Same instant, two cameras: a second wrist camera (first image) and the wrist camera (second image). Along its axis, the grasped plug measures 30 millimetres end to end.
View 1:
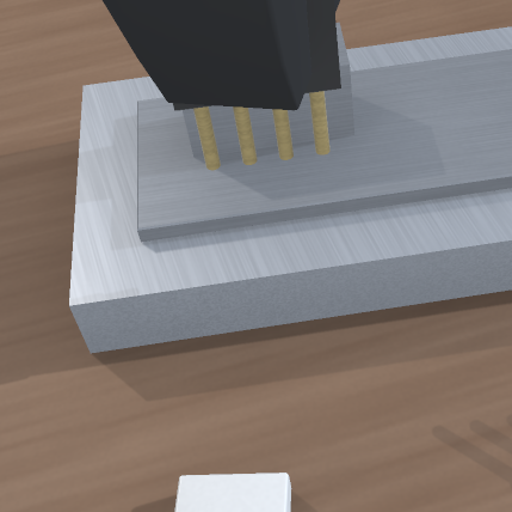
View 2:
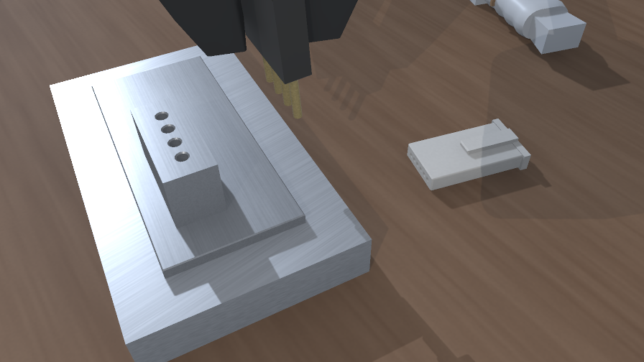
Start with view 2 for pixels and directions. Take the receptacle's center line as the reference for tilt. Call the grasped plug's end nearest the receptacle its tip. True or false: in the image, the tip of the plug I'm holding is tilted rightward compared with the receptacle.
True
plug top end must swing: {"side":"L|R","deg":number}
{"side":"R","deg":3.3}
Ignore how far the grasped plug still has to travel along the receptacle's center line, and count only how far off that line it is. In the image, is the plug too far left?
No
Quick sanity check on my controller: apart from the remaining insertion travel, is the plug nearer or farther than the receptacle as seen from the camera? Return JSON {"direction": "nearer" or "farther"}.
{"direction": "farther"}
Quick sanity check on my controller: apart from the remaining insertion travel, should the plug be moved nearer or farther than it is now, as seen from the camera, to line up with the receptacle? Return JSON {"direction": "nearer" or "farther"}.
{"direction": "nearer"}
